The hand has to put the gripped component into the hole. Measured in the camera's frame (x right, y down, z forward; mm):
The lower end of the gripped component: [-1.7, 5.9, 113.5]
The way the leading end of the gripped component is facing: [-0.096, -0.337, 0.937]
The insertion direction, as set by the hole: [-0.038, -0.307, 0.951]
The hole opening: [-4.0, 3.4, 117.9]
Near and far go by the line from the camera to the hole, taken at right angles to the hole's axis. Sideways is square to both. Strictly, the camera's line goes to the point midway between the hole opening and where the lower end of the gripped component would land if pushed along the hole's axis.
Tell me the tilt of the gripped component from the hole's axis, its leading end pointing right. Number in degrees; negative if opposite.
-3
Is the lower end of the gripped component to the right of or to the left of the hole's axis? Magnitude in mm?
2.1 mm right
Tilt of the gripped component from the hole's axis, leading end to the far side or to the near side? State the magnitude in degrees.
2° to the near side
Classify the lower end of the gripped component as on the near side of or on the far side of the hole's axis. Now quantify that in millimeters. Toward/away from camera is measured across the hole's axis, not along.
1.0 mm to the far side
